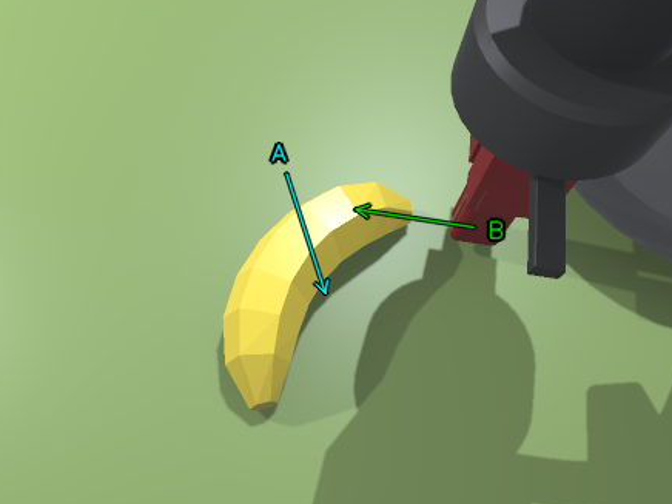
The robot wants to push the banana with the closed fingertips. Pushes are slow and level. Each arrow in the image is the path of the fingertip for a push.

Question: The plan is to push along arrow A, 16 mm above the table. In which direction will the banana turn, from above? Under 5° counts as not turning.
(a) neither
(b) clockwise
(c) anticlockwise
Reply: b
